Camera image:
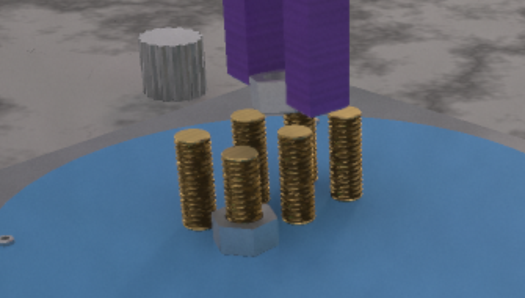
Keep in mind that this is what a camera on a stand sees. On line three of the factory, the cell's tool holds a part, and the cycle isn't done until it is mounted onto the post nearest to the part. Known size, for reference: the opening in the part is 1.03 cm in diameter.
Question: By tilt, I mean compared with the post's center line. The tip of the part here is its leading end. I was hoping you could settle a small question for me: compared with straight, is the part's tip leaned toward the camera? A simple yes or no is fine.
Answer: Yes
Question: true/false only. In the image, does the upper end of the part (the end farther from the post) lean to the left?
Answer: true
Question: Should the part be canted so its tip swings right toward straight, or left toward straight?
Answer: Left
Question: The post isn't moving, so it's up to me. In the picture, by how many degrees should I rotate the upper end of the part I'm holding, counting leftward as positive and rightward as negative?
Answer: -3°
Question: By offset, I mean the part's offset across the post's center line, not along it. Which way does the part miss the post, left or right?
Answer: left
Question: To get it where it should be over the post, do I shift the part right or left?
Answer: right
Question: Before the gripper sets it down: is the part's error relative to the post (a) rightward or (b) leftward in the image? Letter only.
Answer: b
